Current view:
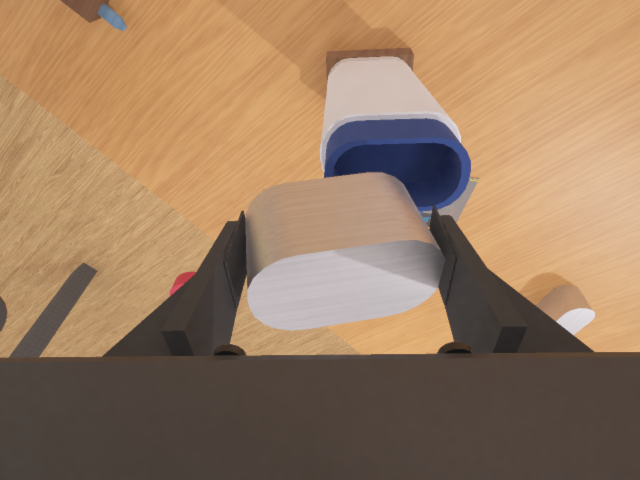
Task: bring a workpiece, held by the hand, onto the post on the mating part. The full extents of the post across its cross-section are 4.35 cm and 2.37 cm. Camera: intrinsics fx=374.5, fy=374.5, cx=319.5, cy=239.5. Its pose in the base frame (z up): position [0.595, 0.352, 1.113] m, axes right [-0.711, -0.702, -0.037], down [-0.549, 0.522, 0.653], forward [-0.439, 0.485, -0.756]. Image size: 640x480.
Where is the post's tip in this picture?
x=396, y=177
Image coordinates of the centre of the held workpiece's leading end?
x=328, y=217
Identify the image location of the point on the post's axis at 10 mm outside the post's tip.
x=400, y=192
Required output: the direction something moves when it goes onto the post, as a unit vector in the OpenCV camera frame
[0.04, -0.57, 0.82]
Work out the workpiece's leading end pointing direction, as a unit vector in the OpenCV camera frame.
[-0.16, -0.68, 0.72]
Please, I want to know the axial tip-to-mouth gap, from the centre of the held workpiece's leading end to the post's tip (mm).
10.7 mm
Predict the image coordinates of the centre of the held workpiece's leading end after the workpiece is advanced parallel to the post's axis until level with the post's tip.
x=329, y=199
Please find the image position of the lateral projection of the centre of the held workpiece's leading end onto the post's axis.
x=401, y=193
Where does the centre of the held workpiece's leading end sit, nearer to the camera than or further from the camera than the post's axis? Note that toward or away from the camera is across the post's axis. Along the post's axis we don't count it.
further
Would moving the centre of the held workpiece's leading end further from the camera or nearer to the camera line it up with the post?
nearer
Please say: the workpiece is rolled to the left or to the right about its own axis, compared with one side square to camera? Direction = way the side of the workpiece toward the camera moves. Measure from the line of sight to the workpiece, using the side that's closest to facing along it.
right
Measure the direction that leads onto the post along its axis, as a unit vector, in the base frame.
[-0.08, 0.07, -0.99]
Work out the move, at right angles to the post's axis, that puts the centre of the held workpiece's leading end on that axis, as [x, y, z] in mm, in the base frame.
[-8.5, -19.8, -0.8]
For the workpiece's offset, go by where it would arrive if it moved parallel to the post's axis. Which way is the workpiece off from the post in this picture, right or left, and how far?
Left, 21.1 mm
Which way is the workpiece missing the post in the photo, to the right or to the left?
It's missing it to the left.
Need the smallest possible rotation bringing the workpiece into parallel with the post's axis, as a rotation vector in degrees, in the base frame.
[-2, 14, 1]
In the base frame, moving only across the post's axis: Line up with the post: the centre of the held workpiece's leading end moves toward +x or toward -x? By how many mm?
-x, 8.5 mm
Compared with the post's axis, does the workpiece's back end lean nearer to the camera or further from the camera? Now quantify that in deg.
further, 10.5°
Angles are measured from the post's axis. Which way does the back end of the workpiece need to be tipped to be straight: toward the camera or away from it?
The back end needs to be tipped toward the camera.
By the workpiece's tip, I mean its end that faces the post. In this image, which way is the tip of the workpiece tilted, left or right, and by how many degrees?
Left, 10.2 degrees
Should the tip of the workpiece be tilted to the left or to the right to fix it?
The tip should be tilted to the right.
